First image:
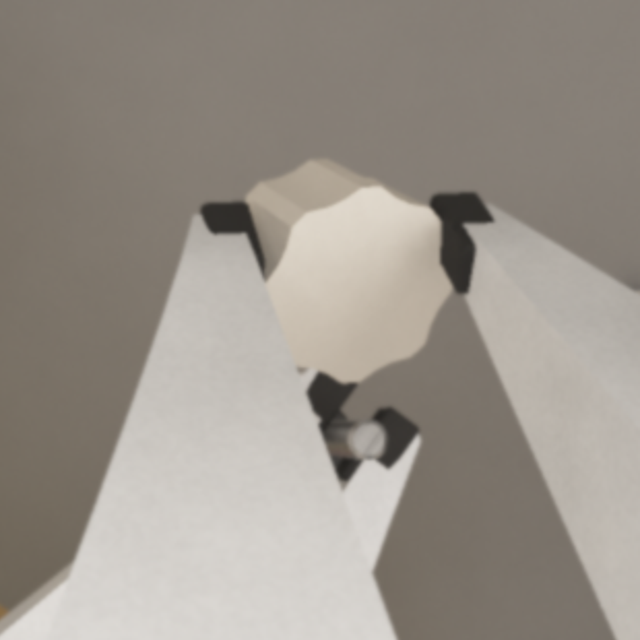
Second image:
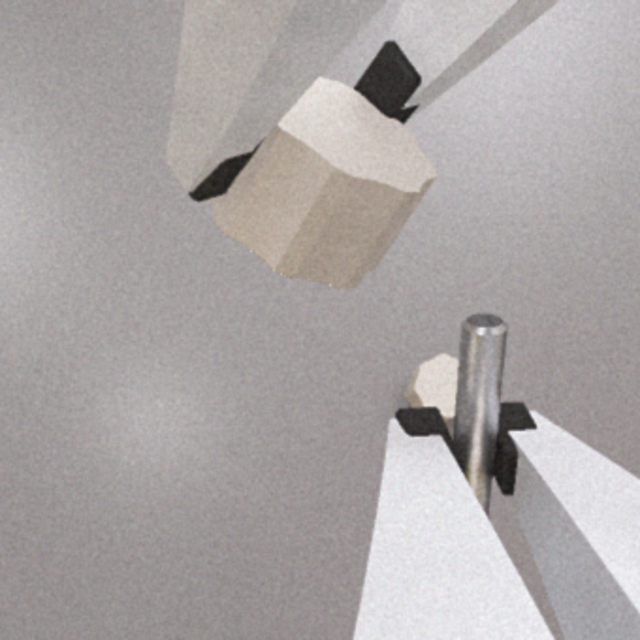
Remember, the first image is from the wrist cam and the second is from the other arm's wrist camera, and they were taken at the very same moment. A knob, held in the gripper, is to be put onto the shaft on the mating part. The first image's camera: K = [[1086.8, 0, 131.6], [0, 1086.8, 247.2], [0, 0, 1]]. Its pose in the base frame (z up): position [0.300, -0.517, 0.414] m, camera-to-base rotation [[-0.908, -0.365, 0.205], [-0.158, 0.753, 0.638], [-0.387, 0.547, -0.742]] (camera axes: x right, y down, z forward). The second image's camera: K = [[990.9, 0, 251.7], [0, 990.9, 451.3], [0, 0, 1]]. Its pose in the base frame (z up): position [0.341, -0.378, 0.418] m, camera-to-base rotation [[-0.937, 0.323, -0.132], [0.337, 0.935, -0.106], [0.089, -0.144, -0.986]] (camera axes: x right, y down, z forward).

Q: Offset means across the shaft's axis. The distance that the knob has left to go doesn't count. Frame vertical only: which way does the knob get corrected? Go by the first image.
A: Toward the bottom

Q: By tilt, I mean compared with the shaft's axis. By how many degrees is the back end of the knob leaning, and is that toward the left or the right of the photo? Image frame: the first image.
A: 14°, toward the right.

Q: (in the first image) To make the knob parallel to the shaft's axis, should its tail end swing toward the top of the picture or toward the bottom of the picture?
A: Up

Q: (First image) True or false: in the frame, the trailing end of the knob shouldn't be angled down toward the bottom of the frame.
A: True
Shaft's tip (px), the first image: (368, 439)
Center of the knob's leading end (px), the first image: (310, 250)
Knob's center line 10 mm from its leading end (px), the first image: (340, 272)
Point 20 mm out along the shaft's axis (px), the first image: (406, 441)
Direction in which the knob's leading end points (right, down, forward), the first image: [-0.26, -0.30, 0.92]
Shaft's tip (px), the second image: (484, 320)
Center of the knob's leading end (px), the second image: (289, 225)
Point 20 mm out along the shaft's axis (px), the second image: (498, 167)
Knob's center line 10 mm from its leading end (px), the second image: (323, 165)
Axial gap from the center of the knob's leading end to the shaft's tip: 9.0 mm
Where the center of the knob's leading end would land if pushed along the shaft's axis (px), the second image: (290, 286)
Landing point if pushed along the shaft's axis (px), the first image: (299, 260)
